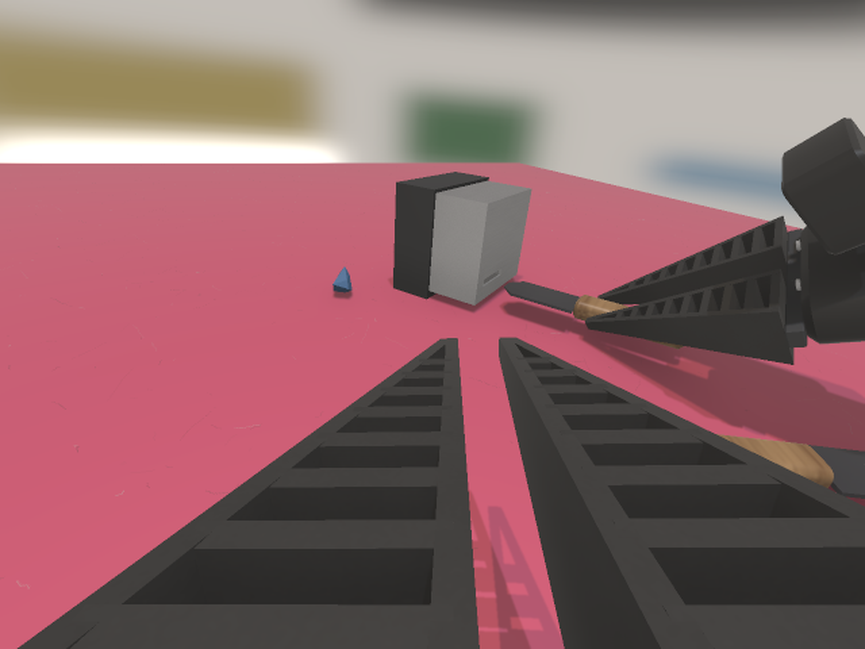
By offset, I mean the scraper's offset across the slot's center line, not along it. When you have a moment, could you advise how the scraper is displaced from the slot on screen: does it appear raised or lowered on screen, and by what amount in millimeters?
Lowered, 3 mm

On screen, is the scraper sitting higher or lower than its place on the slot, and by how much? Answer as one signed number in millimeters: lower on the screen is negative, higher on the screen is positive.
-3 mm

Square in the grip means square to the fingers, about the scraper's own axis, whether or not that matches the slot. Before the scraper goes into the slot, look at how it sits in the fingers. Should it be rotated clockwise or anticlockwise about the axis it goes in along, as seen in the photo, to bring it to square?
It should be rotated anticlockwise.

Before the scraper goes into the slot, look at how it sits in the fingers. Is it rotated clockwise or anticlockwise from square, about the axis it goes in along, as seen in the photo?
It's rotated clockwise from square.
